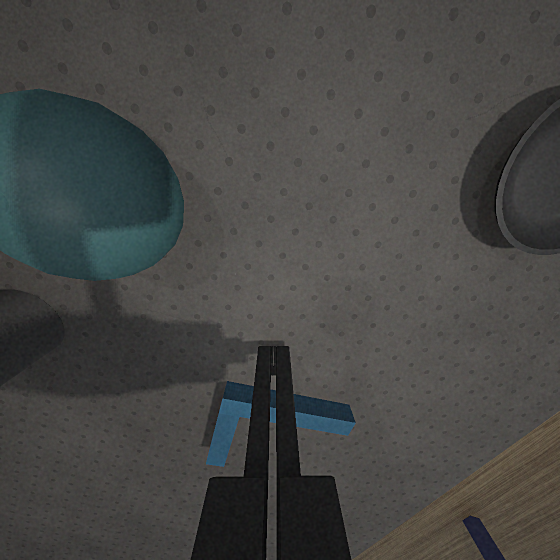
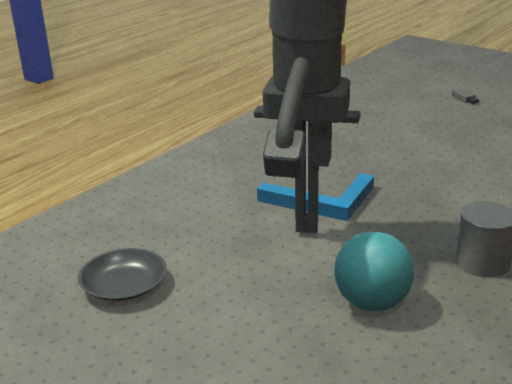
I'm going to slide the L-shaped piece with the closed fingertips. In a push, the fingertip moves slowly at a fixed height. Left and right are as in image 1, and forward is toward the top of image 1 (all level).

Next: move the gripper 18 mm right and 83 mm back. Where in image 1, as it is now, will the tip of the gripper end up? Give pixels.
(296, 429)

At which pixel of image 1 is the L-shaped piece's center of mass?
(262, 417)

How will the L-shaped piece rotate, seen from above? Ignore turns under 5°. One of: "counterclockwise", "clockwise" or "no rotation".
clockwise
